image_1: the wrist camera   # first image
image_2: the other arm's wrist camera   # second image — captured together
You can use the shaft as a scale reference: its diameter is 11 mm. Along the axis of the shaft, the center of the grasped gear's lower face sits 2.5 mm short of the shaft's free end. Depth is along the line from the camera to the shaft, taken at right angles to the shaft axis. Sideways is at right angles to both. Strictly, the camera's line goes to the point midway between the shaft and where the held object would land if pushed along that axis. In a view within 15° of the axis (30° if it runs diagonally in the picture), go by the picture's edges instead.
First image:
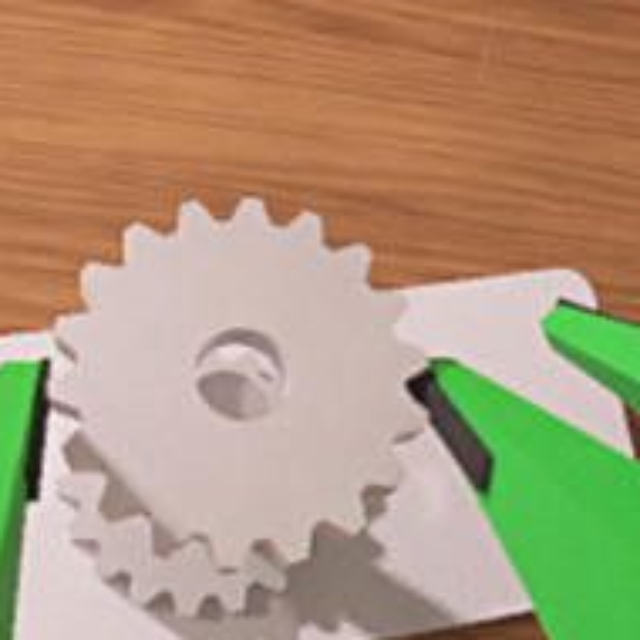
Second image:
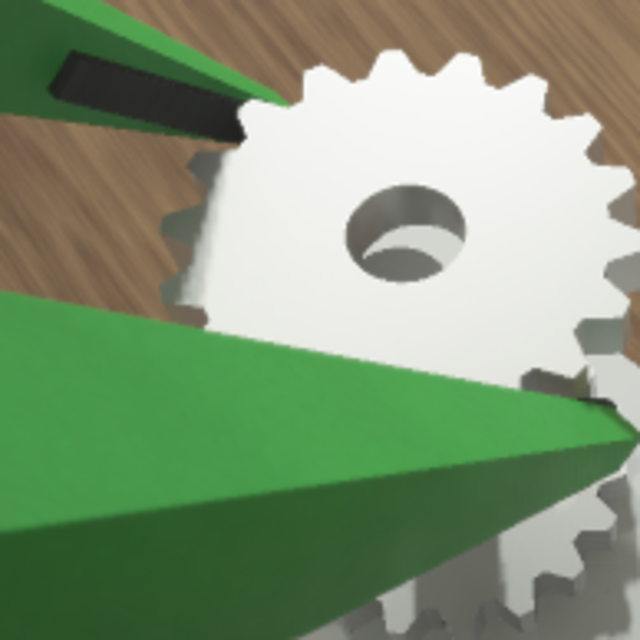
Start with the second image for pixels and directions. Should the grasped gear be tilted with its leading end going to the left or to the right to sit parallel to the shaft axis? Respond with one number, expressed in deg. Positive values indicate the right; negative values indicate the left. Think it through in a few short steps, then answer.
Leading end at (416, 272)
10 mm back along its center line: (401, 214)
If it were straight, that would be at (401, 214)
The difference has a component of 0.2 px to the left
At about 10.7 px/mm, that's 0.2 / 10.7 = 0.0 mm
Its top leans asin(0.0 / 10) = 0° that way
Final answer: 0
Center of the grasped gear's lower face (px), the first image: (236, 389)
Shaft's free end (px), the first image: (226, 411)
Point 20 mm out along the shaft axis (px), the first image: (245, 366)
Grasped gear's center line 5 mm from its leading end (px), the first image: (240, 378)
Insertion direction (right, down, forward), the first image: [0.00, 0.37, 0.93]
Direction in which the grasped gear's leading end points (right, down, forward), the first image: [0.00, 0.37, 0.93]
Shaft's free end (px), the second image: (396, 291)
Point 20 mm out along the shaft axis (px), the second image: (361, 173)
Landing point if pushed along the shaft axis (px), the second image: (420, 285)
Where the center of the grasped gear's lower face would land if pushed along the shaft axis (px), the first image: (233, 394)

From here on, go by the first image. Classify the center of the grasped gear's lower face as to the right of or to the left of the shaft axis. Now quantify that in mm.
Right, 0.1 mm

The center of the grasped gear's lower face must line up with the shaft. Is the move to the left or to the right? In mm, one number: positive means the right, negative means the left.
-0.1

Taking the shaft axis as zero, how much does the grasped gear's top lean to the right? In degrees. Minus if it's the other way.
0
